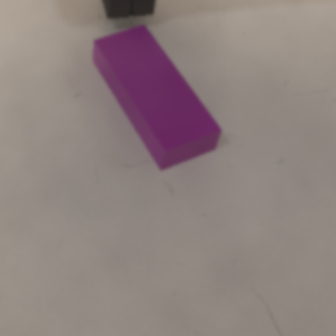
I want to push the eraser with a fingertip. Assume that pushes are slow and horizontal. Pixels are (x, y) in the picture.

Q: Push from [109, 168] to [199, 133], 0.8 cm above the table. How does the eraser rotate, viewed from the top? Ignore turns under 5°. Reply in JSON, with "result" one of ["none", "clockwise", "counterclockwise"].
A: {"result": "counterclockwise"}
